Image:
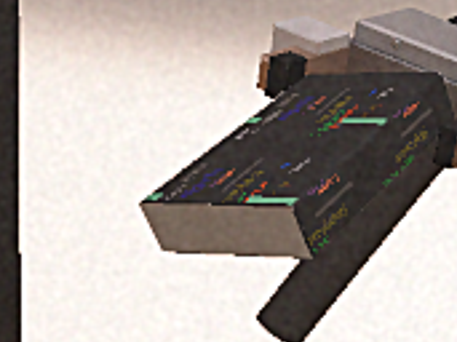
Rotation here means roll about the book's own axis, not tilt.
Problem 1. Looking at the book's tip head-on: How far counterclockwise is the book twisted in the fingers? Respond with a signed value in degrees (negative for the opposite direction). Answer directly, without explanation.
+23
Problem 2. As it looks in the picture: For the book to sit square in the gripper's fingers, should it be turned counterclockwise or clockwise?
Clockwise
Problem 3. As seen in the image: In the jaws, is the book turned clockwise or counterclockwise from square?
Counterclockwise
